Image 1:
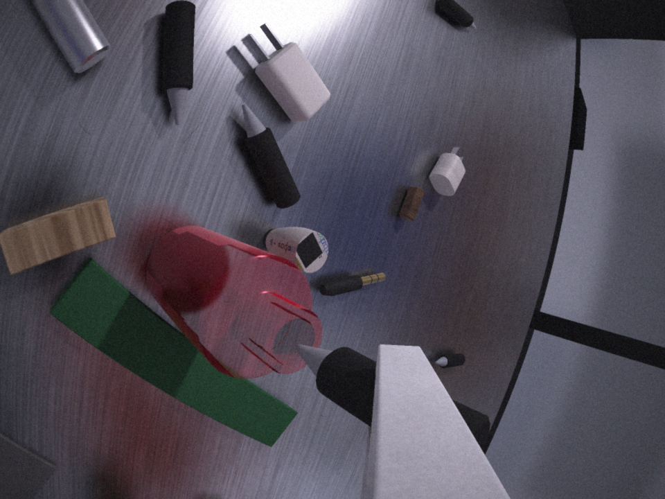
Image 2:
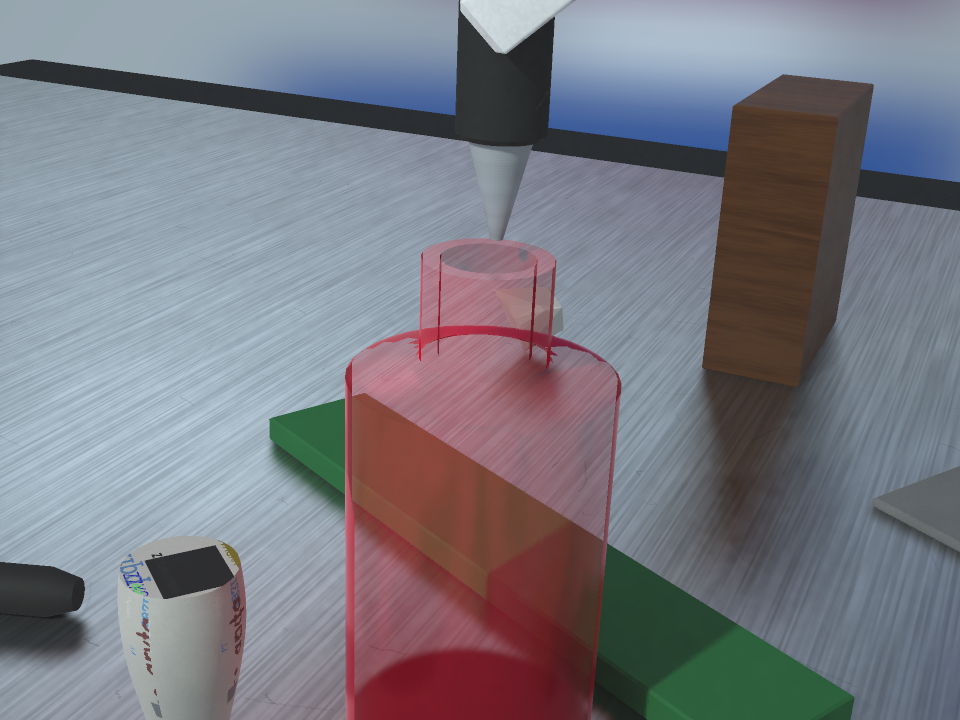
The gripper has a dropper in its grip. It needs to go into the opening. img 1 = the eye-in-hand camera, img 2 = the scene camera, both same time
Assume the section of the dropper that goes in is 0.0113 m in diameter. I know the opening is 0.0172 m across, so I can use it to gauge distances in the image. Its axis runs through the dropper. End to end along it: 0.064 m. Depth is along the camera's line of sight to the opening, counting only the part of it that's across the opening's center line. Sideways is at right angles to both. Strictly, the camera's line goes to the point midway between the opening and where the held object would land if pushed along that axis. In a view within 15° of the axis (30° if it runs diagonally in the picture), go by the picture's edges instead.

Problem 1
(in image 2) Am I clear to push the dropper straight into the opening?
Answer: Yes. It's lined up and straight, so slide it straight in.
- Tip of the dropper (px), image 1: (298, 347)
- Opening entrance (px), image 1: (294, 342)
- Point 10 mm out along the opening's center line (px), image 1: (313, 354)
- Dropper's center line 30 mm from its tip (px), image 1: (364, 388)
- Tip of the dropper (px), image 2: (496, 238)
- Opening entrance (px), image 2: (488, 258)
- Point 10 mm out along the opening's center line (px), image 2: (491, 202)
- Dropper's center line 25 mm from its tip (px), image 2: (503, 95)
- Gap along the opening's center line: 3.6 mm
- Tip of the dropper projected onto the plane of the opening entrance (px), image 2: (495, 258)
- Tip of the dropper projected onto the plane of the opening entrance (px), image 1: (291, 343)
